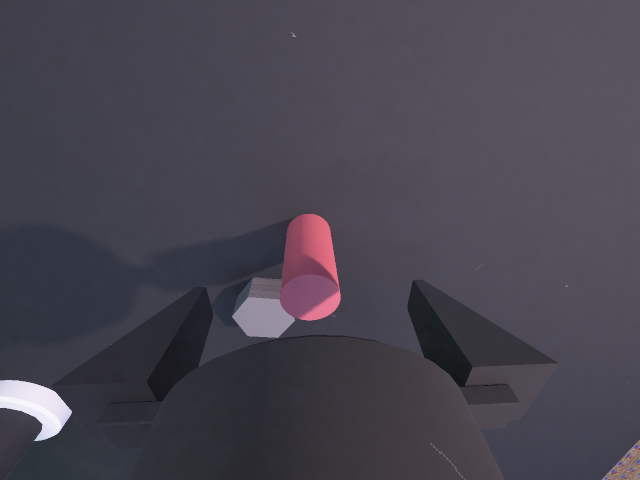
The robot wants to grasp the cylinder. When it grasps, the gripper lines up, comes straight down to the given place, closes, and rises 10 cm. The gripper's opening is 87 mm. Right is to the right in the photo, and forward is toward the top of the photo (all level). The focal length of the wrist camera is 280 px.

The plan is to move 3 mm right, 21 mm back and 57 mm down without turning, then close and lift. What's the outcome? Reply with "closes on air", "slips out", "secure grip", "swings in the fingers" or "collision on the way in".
secure grip

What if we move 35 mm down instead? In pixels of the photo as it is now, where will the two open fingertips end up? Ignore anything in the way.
(228, 255) and (389, 250)

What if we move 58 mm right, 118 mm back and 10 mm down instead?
(334, 417) and (459, 411)
